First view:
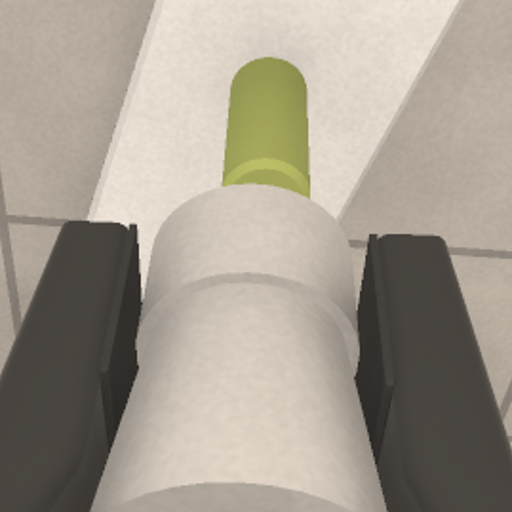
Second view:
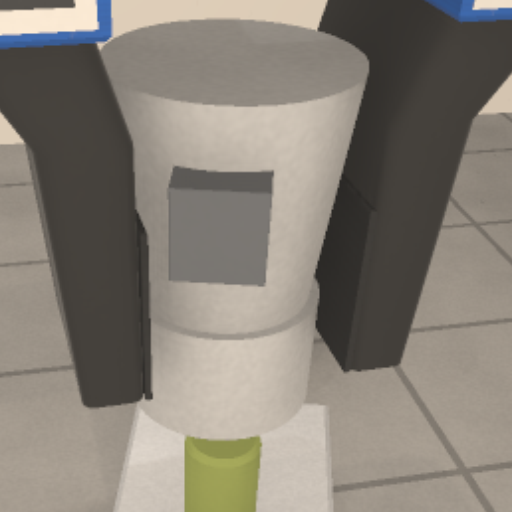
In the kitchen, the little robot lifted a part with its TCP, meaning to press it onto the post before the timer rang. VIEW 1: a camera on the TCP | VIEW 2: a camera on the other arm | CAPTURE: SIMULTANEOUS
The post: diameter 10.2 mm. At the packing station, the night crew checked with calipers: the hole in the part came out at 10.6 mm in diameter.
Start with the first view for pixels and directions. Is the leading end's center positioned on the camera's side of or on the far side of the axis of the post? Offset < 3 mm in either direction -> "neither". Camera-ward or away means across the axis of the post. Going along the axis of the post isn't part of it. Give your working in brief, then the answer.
The first view: leading end at [251, 265], post at [265, 200]
The second view: leading end at [219, 385], post at [223, 437]
Let g be the gap along the axis, d the offset away from the first view's camera, and s the offset to the right in the first view
s ≈ -1.3 mm
In the first view it looks 6.9 mm out along the axis: 0.59 g + 0.81 d + 0.01 s = 6.9
In the second view it looks 6.3 mm out along the axis: 0.76 g - 0.62 d + 0.2 s = 6.3
Solving: g = 9.8 mm, d = 1.4 mm
Answer: neither
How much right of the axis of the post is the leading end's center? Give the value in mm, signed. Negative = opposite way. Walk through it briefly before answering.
Leading end at [251, 265], post at [265, 200]
Gap along the axis ≈ 9.8 mm
Pushed straight on, it lands at [253, 210]
Its miss has a component of 11.6 px left
Scale that way ≈ 8.79 px/mm
Offset = 11.6 / 8.79 = 1.3 mm
Answer: -1.3
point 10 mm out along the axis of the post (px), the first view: [263, 256]
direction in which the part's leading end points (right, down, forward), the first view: [0.05, -0.68, 0.73]
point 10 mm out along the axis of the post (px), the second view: [226, 376]
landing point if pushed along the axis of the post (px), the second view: [216, 445]
